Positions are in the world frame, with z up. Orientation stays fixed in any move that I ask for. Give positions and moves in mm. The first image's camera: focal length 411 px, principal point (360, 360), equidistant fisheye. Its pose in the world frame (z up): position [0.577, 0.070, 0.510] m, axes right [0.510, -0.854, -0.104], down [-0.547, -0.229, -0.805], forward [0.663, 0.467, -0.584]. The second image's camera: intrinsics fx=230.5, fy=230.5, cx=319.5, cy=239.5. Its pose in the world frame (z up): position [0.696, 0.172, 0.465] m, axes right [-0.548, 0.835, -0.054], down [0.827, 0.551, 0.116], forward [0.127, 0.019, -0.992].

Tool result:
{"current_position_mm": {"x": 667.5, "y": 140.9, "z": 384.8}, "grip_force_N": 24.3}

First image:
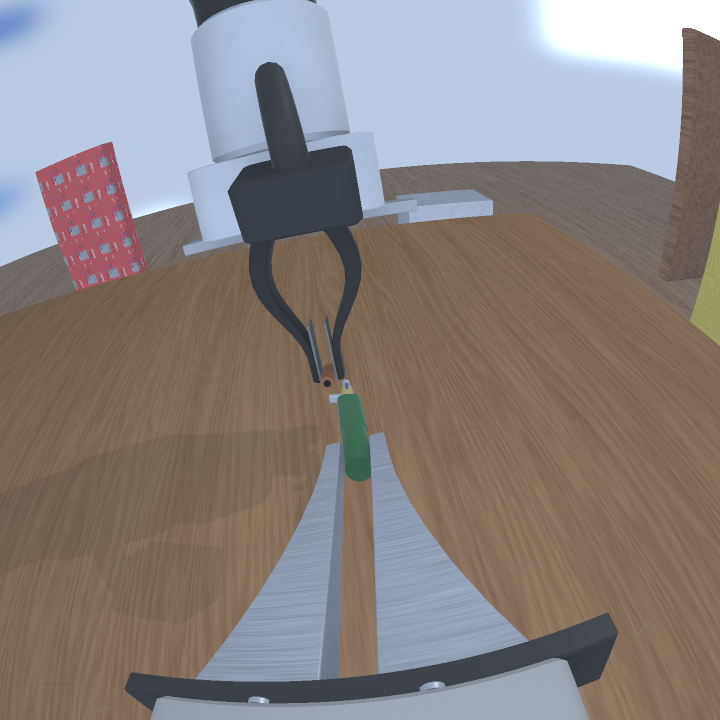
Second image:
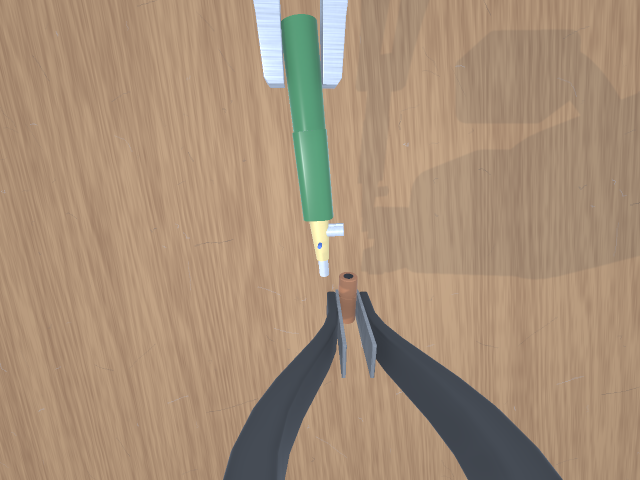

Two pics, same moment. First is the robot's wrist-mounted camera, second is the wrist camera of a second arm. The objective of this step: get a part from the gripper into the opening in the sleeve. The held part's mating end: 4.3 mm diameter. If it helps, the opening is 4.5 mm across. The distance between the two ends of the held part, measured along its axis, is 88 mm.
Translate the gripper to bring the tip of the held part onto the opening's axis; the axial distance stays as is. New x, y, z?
{"x": 661.8, "y": 149.9, "z": 385.3}

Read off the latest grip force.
24.3 N
